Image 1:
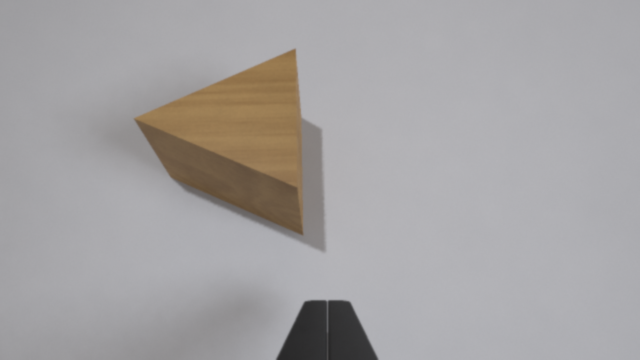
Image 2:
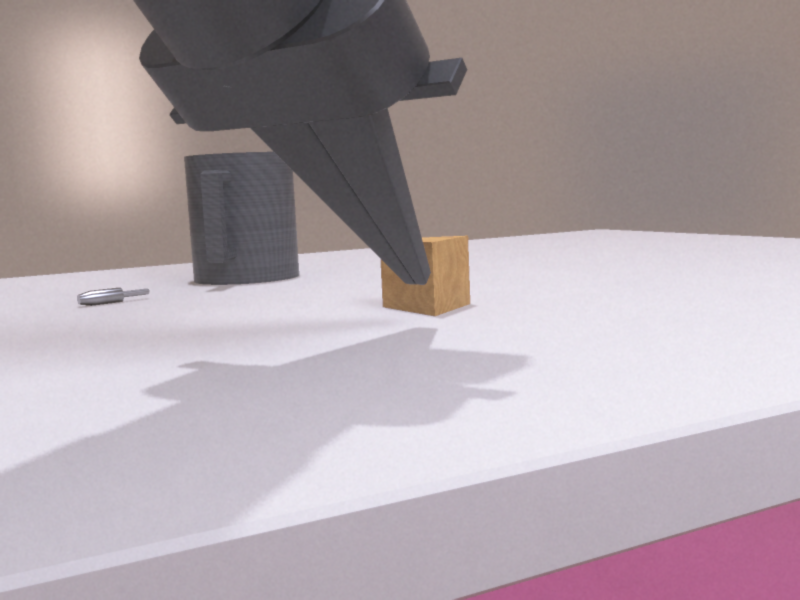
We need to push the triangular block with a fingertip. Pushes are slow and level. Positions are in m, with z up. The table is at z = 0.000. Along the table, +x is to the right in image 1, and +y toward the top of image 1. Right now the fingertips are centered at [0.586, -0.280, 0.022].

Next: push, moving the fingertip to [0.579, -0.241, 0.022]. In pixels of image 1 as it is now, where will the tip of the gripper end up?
[301, 167]

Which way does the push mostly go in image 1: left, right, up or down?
up

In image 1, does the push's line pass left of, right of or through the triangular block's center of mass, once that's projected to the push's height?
Right of it

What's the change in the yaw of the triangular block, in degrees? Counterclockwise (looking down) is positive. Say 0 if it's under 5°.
20
